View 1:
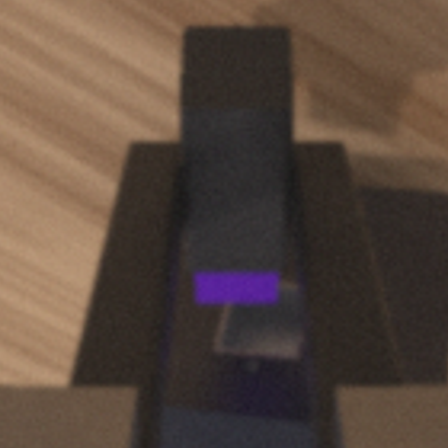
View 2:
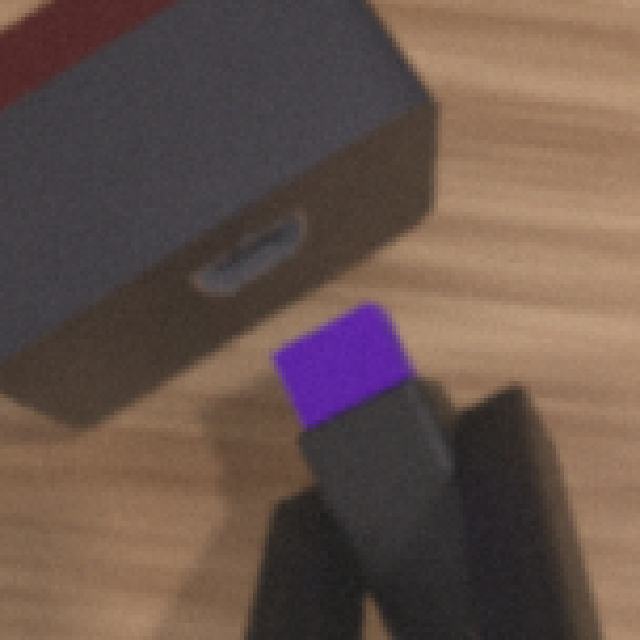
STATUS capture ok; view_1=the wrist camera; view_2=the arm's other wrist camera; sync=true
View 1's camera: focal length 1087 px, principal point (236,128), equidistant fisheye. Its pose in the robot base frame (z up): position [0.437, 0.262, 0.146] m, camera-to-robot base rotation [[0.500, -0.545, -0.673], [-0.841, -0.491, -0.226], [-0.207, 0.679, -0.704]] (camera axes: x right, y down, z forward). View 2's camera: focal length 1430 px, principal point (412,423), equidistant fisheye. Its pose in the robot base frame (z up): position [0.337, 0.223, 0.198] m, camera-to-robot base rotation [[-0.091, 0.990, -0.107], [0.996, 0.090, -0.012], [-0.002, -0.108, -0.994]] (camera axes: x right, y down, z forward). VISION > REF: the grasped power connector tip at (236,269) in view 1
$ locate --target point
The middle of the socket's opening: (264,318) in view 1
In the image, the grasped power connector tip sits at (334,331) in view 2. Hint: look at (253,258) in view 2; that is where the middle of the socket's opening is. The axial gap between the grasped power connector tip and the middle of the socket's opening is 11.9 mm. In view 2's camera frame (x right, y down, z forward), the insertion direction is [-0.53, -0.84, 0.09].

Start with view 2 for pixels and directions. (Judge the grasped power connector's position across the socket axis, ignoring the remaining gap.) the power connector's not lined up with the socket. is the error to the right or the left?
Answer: to the right
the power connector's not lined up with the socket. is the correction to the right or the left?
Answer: to the left
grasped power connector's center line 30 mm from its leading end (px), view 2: (451,578)
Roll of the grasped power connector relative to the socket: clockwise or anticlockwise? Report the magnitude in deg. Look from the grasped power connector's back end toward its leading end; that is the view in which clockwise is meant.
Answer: anticlockwise, 12°
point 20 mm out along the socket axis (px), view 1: (252,238)
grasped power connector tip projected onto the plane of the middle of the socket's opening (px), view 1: (244,315)
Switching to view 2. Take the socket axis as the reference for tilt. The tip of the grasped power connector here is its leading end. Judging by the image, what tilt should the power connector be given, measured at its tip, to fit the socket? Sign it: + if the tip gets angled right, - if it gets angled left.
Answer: -6°
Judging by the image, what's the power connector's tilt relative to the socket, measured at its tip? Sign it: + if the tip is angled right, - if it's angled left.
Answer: 6°
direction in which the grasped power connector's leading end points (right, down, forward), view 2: [-0.43, -0.90, 0.10]
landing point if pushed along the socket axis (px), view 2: (279,243)
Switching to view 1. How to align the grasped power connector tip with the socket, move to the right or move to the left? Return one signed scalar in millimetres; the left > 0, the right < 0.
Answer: -3
